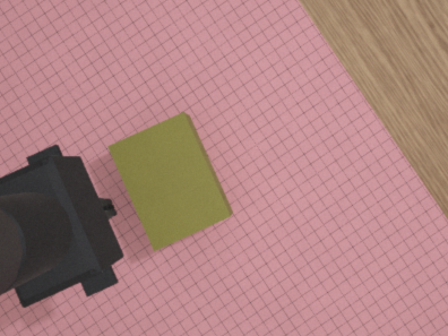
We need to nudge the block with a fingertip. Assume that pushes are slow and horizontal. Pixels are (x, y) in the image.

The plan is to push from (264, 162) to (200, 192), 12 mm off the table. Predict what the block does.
It slides, and turns clockwise by about 10° (seen from above).

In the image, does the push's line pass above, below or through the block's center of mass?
Below it

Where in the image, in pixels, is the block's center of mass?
(172, 180)
